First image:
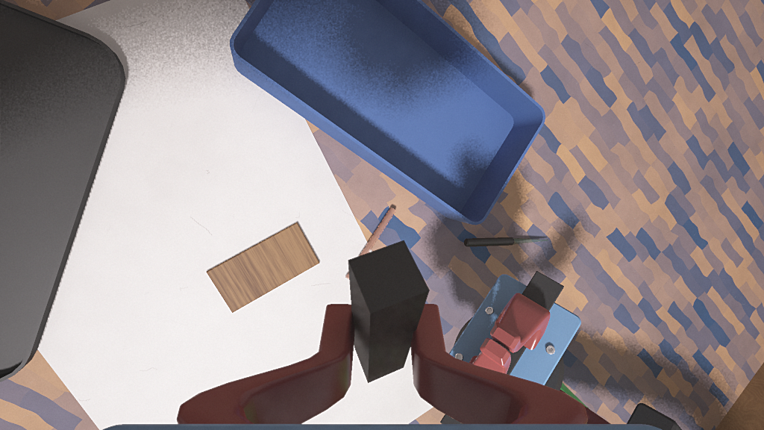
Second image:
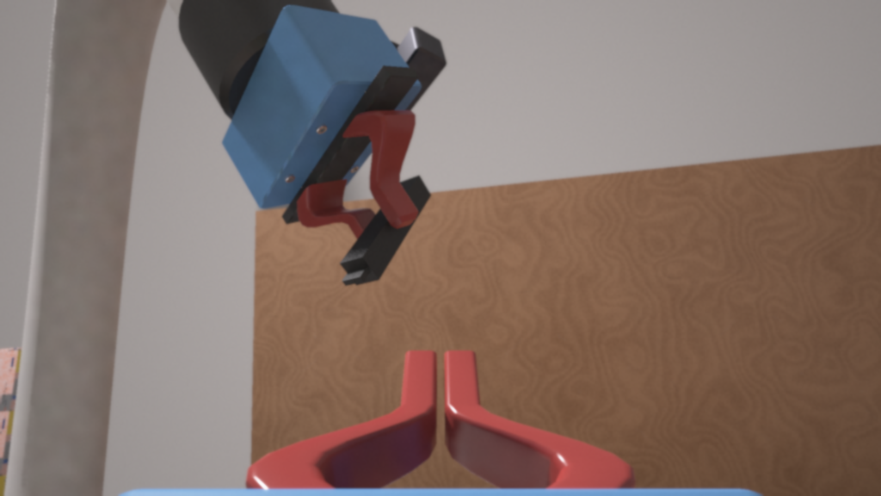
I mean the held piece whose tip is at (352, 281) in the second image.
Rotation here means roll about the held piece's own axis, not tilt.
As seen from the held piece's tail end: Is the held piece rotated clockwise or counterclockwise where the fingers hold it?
counterclockwise
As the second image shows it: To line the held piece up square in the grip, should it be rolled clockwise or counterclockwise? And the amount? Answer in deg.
counterclockwise, 23 degrees
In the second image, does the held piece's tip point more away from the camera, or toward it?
toward
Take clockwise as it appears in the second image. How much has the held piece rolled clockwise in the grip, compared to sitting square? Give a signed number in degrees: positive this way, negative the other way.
23
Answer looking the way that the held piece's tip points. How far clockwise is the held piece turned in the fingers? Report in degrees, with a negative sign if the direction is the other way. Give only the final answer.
-23
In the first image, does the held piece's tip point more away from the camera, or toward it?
away
